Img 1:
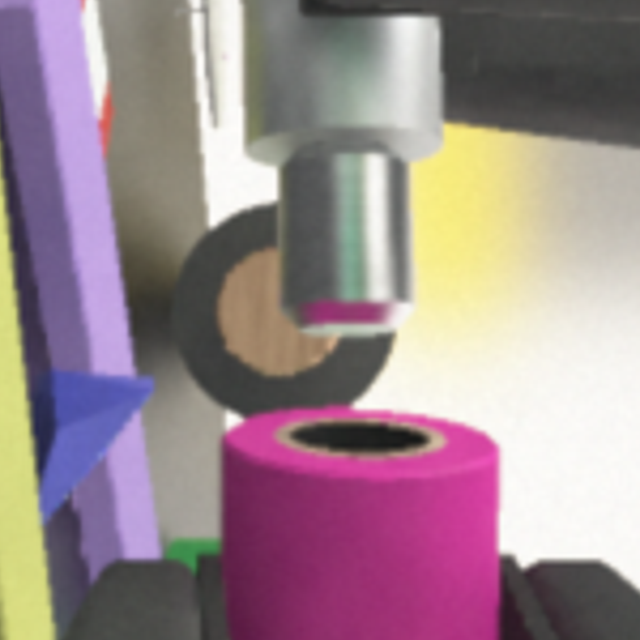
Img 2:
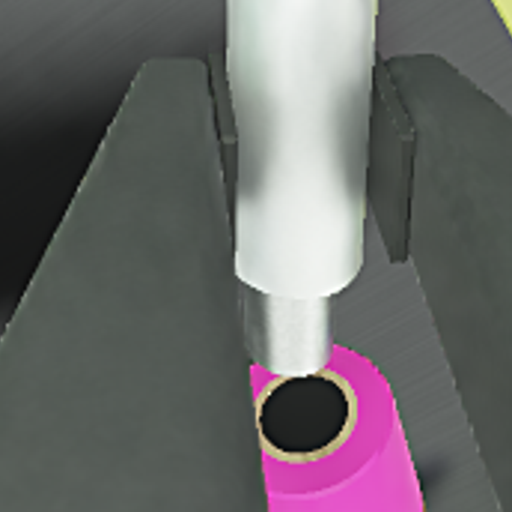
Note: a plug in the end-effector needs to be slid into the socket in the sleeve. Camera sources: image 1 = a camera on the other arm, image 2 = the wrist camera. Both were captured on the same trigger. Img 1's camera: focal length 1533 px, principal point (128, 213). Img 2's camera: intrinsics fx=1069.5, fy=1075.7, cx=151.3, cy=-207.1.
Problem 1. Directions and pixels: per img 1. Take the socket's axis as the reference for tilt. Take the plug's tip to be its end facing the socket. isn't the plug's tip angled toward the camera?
yes
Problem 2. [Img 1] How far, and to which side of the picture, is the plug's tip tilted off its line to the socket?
3° to the right
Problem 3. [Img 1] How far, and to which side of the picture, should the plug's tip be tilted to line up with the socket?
3° to the left
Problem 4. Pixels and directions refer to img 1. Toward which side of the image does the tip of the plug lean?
Right
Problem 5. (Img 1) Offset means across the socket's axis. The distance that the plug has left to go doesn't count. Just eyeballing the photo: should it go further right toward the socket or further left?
It should go further right.
